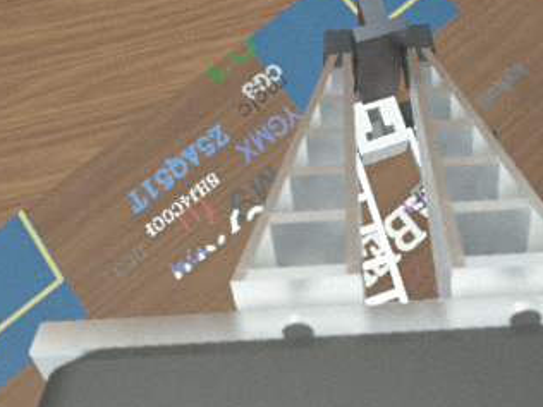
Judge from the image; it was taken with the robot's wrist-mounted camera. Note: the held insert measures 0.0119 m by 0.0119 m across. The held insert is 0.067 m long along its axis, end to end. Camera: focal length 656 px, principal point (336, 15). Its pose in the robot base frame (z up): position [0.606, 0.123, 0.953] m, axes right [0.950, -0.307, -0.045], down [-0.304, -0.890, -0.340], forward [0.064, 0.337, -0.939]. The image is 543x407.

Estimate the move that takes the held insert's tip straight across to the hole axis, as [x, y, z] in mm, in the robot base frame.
[0.1, -2.8, 0.0]

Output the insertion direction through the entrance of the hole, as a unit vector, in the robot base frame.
[0.01, 0.00, -1.00]

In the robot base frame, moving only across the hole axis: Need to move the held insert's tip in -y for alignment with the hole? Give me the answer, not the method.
Yes

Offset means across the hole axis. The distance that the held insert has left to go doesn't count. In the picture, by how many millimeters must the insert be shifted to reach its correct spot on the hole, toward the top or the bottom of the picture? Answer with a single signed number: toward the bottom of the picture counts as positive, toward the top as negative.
+2.6 mm

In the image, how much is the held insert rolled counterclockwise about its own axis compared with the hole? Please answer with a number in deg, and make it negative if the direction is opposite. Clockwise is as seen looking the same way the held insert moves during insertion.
-2
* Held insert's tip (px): (374, 83)
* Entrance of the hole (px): (377, 122)
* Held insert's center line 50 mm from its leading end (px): (374, 35)
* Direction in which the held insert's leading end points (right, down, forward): [0.06, 0.34, 0.94]
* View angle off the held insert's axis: 14°
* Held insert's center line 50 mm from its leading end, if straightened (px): (374, 35)
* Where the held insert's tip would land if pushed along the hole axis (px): (374, 116)
